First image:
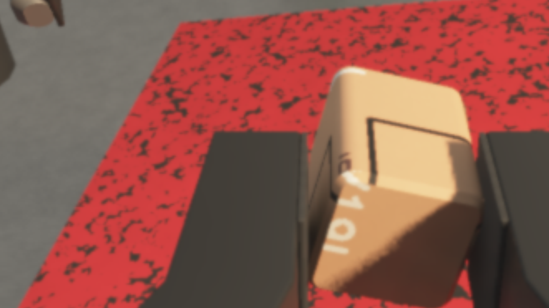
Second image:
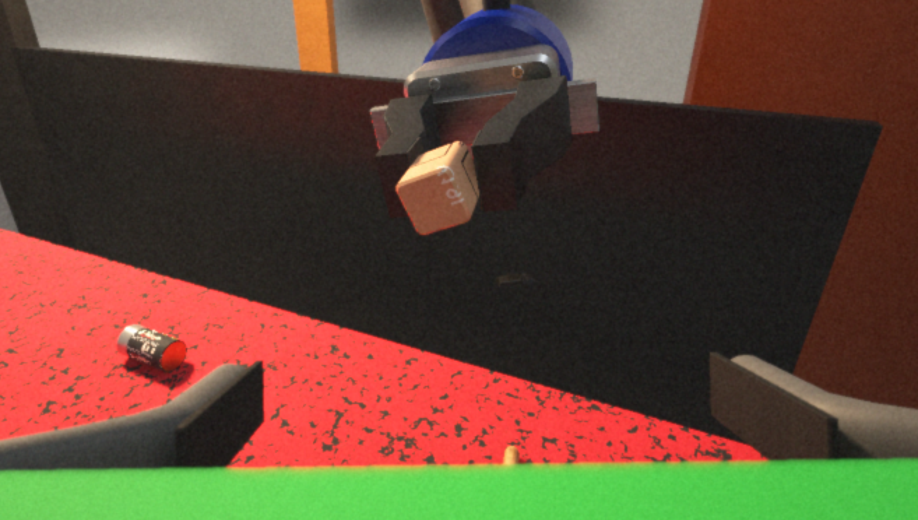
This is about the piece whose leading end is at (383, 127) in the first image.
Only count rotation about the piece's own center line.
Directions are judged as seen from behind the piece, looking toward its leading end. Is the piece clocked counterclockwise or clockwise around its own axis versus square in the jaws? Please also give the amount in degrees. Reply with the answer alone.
clockwise, 14.2 degrees
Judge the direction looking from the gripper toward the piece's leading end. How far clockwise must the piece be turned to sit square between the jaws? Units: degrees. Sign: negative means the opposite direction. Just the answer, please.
-14.2
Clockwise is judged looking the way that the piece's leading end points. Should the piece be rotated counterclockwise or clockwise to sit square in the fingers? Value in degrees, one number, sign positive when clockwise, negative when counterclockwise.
-14.2
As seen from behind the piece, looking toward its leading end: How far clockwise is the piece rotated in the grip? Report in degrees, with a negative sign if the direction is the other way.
14.2
